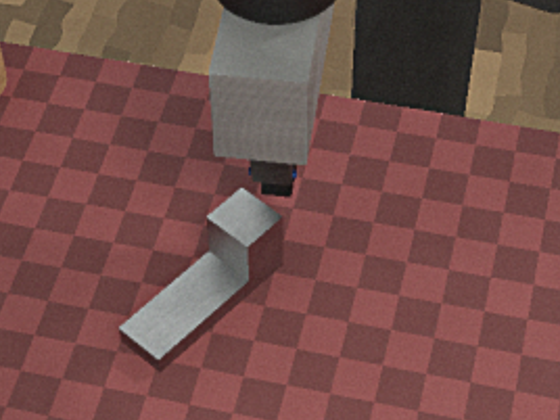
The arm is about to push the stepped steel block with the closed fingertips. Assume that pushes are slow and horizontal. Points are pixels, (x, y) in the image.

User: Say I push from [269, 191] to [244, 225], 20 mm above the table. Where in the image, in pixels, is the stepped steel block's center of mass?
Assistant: [219, 271]

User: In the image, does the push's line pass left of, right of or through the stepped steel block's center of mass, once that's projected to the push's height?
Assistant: Through it

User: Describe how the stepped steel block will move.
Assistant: It slides along with almost no turn.
